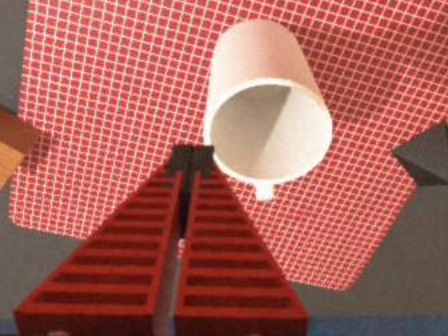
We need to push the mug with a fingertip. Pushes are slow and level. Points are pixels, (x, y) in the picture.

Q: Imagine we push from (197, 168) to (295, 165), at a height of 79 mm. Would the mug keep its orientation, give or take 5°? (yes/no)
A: no
